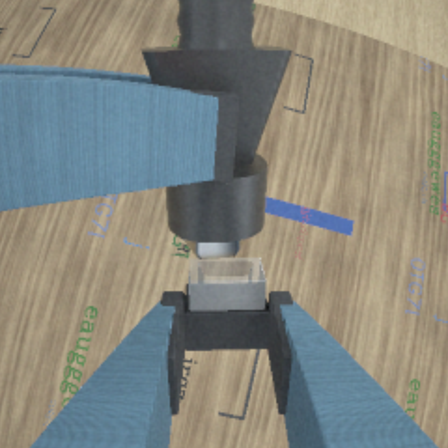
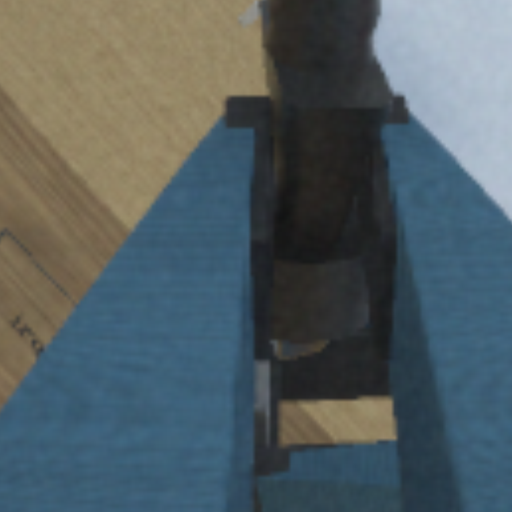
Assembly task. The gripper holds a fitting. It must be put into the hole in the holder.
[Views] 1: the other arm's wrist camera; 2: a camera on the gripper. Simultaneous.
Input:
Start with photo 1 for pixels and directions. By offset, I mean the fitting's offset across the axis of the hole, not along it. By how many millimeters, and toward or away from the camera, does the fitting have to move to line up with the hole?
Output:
12.4 mm away from the camera.

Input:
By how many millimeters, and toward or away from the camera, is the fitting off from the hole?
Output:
12.4 mm toward the camera.

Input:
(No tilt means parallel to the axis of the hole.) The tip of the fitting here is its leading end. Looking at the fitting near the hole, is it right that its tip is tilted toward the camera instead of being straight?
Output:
No

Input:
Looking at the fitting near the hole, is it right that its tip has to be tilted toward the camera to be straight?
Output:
Yes

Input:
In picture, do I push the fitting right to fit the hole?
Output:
Yes

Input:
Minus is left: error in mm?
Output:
-3.0 mm

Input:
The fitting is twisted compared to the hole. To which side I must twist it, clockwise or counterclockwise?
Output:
Clockwise
